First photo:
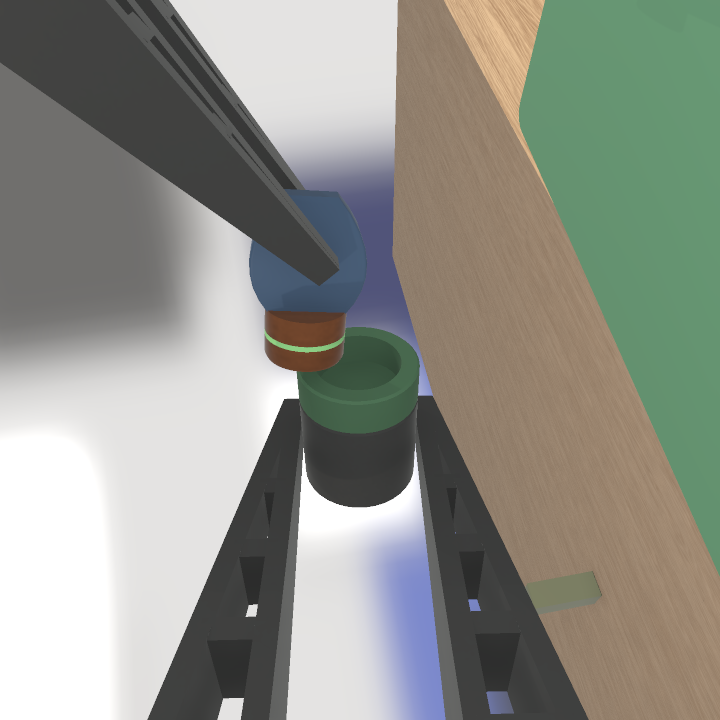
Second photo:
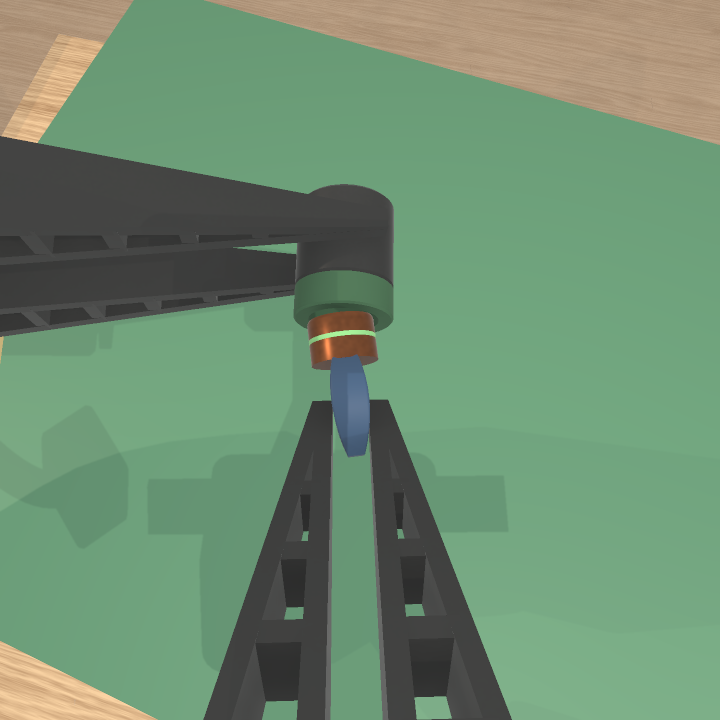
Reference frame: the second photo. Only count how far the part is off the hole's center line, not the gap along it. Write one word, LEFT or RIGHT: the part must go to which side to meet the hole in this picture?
RIGHT
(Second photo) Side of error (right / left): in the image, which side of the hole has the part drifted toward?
Left
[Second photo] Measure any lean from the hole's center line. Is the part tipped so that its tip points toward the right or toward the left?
Its tip points toward the left.
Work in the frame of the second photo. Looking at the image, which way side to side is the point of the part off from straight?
Left
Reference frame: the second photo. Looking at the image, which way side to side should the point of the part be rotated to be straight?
Right
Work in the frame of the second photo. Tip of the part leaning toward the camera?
Yes
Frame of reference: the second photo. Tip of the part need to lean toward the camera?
No
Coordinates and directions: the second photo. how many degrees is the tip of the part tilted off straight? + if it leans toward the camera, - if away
+6°
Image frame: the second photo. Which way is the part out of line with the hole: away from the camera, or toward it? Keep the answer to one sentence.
It is out of line toward the camera.
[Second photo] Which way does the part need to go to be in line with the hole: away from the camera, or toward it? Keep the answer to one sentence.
It needs to go away from the camera.
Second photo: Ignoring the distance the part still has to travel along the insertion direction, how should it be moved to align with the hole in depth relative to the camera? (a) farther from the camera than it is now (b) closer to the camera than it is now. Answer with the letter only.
a
